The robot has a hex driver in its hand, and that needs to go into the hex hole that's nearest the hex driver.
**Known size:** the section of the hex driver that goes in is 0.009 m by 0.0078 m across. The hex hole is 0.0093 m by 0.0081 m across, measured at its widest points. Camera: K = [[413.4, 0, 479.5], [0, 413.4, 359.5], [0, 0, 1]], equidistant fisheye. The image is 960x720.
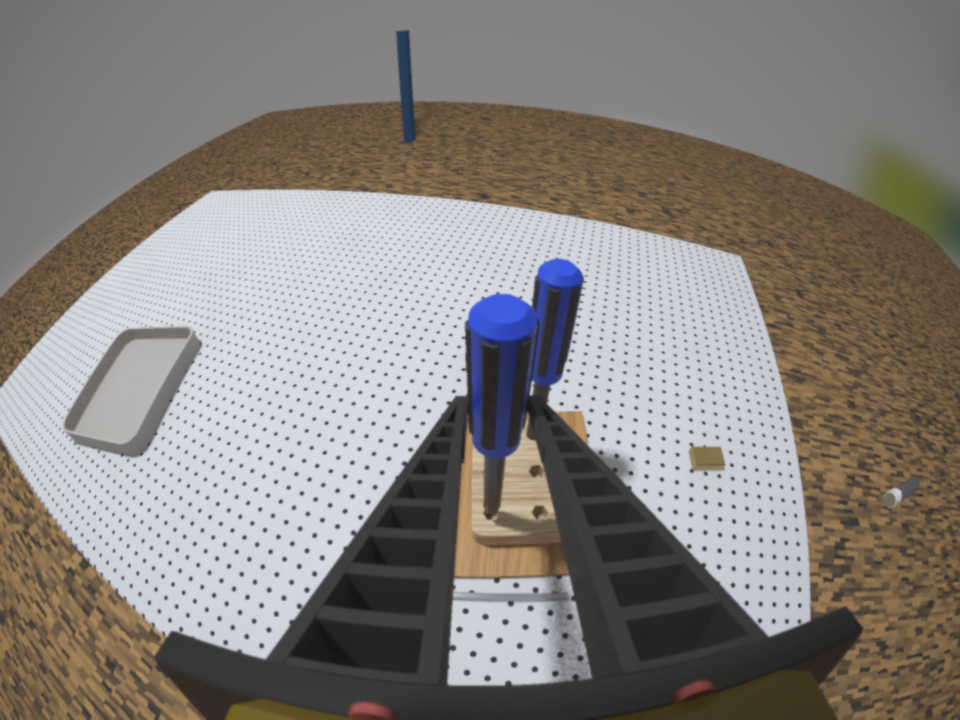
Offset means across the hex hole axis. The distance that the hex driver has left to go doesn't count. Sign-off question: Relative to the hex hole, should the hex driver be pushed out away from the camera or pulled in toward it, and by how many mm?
Out away from the camera, 1.3 mm
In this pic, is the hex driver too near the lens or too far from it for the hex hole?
Too near
